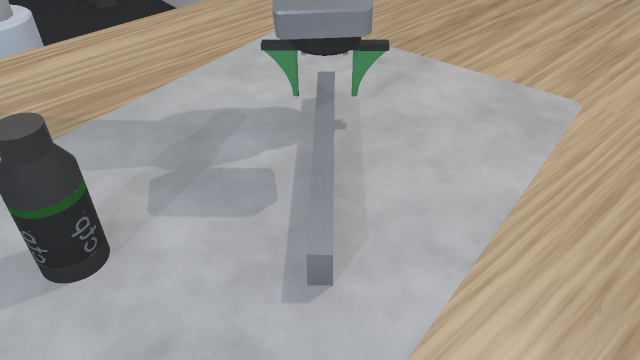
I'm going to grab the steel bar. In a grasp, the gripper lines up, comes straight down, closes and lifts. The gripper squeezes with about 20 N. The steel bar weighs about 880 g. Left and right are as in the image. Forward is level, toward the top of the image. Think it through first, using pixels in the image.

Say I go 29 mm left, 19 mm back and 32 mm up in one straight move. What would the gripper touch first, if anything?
Path of the gripper's tip: [325, 95] to [291, 73]
Height above the table: 25 mm to 57 mm
Nothing is in the way.
Answer: Nothing
